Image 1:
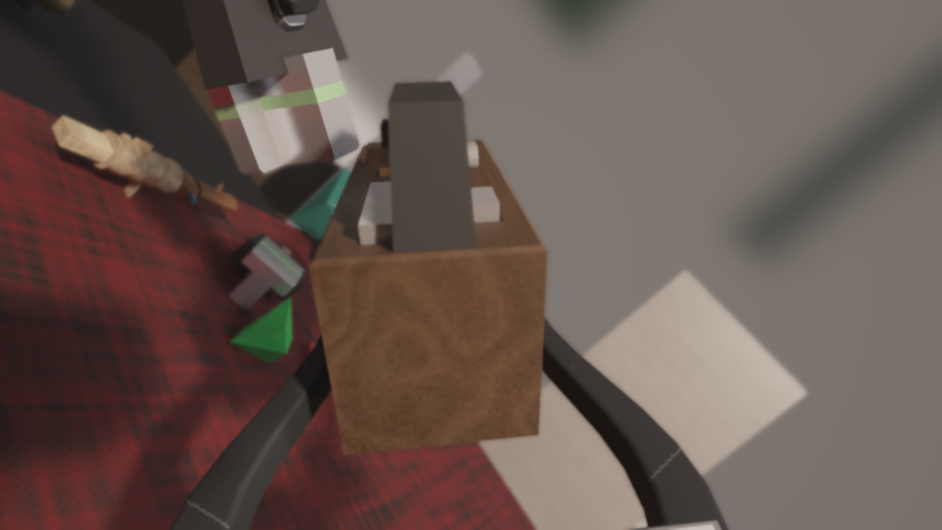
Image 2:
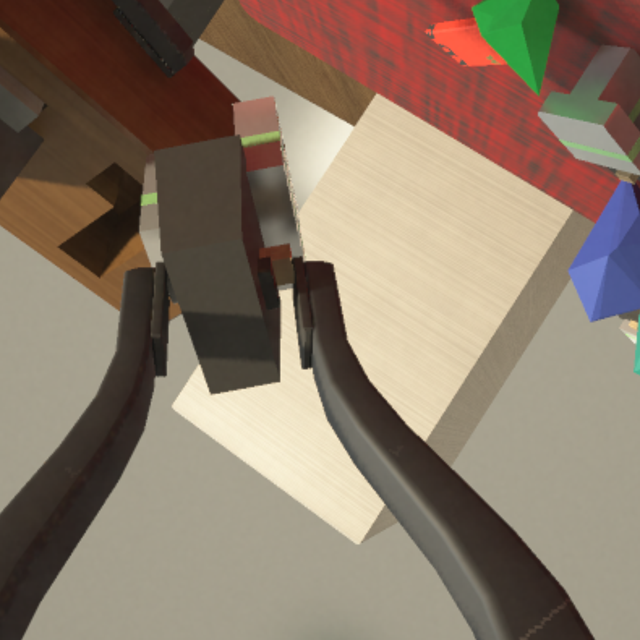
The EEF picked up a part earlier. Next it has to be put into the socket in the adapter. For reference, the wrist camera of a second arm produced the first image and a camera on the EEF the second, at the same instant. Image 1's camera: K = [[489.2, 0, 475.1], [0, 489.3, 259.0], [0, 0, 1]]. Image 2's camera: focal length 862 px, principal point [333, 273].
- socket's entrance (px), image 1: [427, 160]
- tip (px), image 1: [311, 157]
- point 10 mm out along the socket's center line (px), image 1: [424, 120]
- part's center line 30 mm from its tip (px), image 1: [266, 22]
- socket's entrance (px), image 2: [120, 234]
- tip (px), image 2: [220, 164]
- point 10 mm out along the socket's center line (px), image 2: [110, 270]
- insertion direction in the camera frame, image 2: [0.01, -0.70, 0.72]
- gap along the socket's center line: 2.5 mm
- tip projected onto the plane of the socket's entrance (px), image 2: [221, 156]
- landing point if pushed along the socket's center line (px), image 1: [313, 167]

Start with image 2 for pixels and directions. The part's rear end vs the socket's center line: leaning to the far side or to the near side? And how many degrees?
near side, 7 degrees

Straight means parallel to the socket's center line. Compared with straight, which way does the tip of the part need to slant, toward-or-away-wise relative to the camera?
Toward the camera

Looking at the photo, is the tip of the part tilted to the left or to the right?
To the left.

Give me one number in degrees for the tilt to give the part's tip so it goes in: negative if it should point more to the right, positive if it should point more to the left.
-6°

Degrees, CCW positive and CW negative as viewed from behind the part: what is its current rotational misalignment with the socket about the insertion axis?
-30°

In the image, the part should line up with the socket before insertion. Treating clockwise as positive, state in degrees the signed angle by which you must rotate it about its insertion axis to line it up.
-30°

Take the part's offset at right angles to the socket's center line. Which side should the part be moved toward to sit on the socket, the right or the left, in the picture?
left

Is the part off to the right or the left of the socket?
It's off to the right.

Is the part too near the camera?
Yes

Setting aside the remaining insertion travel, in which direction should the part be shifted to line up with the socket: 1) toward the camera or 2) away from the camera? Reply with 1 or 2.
2

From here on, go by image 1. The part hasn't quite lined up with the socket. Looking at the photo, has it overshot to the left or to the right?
It has overshot to the left.

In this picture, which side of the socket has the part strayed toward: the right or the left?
It has strayed toward the left.
